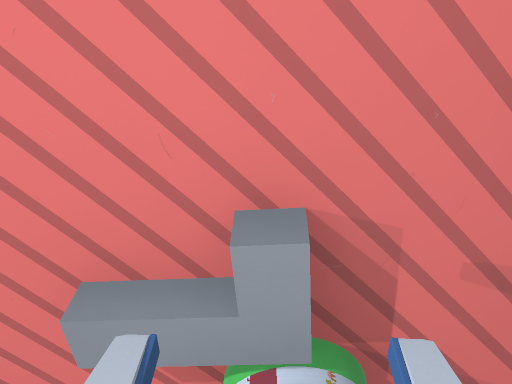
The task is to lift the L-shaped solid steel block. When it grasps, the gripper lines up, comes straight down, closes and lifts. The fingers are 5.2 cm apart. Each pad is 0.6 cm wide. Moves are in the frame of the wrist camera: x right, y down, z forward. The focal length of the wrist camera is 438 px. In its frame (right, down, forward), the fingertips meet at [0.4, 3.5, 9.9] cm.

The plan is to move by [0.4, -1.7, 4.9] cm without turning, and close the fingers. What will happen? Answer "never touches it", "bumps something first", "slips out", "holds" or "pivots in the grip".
holds
